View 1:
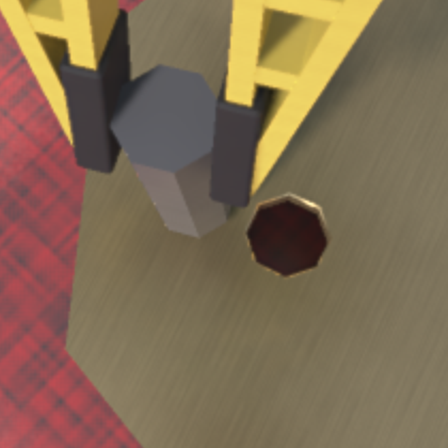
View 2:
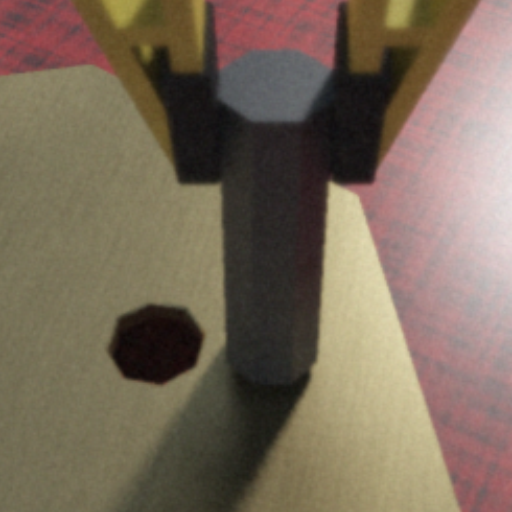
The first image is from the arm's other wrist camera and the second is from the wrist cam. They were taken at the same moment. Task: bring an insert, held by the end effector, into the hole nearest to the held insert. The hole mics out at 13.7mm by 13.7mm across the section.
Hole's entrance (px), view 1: (287, 235)
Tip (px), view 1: (194, 197)
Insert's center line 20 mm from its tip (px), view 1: (185, 171)
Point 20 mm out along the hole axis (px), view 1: (294, 206)
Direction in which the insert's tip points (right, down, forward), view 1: [0.09, 0.25, 0.96]
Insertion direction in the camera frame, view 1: [0.06, 0.31, 0.95]
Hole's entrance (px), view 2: (155, 341)
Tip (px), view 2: (271, 346)
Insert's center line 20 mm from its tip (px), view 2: (273, 255)
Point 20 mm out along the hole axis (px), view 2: (143, 260)
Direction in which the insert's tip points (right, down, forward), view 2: [-0.01, 0.74, 0.67]
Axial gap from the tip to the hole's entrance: 1.8 mm
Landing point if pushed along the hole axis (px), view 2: (271, 352)
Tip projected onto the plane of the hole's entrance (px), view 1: (194, 200)
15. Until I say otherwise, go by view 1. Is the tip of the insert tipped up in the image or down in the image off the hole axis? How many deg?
4° up
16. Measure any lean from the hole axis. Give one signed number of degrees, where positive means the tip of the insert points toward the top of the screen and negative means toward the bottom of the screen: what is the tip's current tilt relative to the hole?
4
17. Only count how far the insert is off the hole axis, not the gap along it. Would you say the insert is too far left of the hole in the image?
Yes
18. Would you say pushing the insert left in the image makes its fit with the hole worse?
Yes
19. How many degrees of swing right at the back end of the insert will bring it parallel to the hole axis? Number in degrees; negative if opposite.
2
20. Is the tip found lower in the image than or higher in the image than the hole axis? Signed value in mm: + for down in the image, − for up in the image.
-6.7
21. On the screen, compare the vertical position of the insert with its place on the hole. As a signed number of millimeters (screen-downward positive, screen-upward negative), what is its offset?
-6.7 mm
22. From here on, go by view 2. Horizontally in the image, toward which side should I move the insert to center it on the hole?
The left.
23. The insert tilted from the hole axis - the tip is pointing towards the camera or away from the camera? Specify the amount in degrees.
4° towards
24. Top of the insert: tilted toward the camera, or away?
Away
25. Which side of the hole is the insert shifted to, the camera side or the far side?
The camera side, 3.9 mm.
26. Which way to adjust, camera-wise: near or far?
Far.
